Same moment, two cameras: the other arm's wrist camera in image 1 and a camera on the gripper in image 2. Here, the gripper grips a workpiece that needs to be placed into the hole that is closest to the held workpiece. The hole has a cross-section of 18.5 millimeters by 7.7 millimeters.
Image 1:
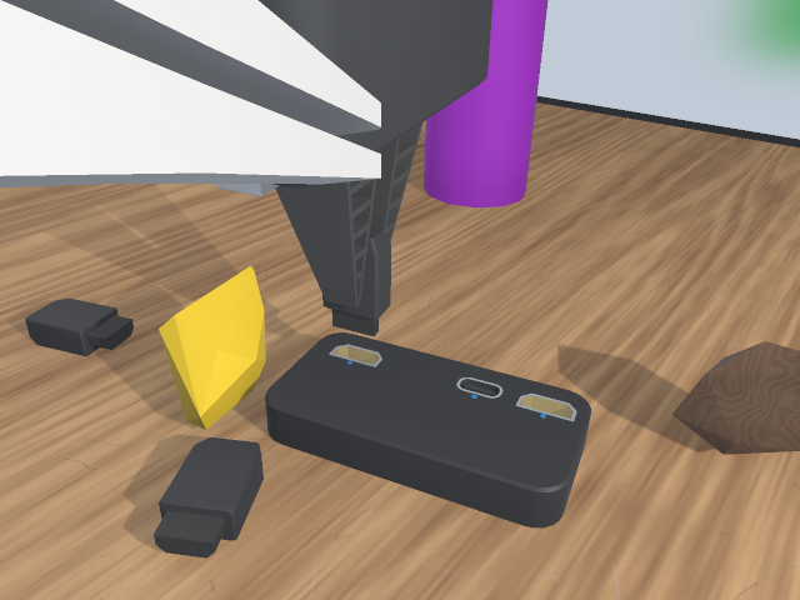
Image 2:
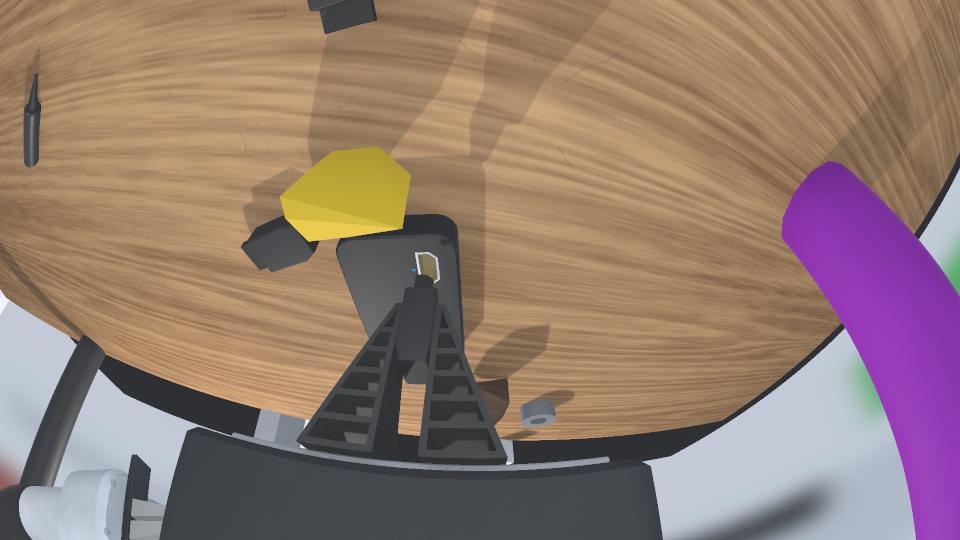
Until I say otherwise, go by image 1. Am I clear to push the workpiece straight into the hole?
Yes. It's lined up and straight, so guide it straight in.
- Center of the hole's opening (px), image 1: (357, 354)
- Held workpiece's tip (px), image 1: (357, 327)
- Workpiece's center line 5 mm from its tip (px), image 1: (357, 316)
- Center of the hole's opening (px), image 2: (428, 269)
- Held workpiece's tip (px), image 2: (426, 288)
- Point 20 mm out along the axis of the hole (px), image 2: (425, 301)
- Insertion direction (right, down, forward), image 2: [-0.04, -0.69, 0.72]
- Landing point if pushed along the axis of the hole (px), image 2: (428, 268)
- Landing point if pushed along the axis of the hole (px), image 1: (357, 354)
